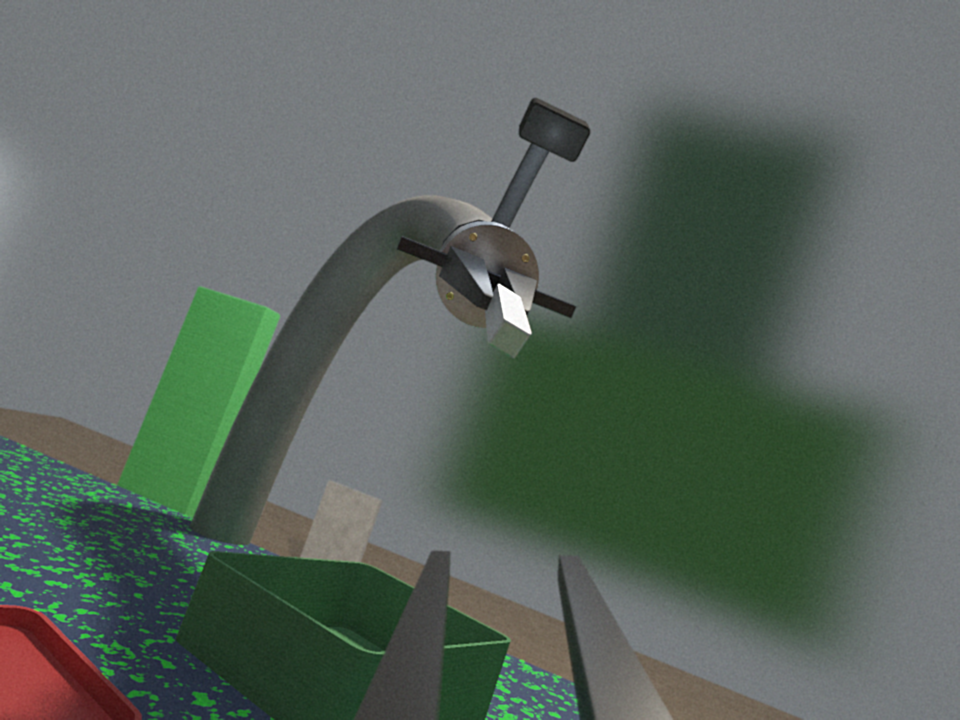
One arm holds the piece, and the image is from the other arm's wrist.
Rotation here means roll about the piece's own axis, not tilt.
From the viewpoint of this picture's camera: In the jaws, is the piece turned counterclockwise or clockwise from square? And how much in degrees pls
clockwise, 10 degrees
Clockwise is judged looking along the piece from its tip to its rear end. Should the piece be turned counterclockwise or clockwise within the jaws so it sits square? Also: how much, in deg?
counterclockwise, 10 degrees
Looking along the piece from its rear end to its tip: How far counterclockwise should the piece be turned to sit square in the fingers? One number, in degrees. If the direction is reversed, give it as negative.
-10
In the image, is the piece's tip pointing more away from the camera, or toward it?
toward
